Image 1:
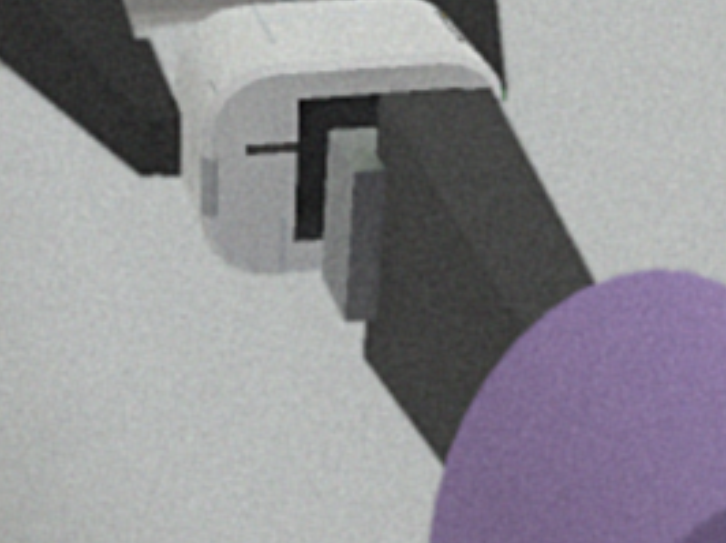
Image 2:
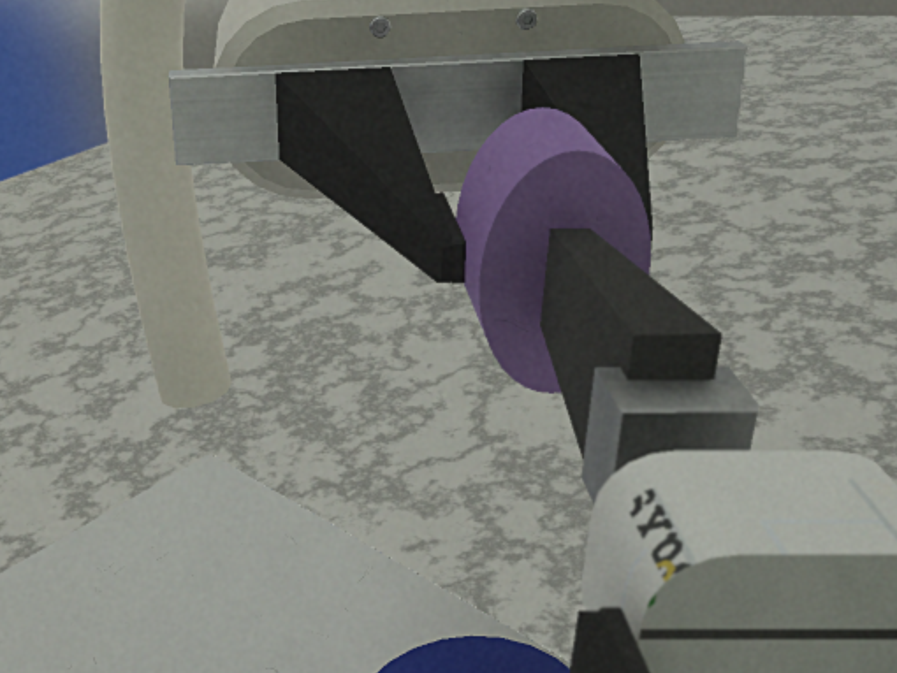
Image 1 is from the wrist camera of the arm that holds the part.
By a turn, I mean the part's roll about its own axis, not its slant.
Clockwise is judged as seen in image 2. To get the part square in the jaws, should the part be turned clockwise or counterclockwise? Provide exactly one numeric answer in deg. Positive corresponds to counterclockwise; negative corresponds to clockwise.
2
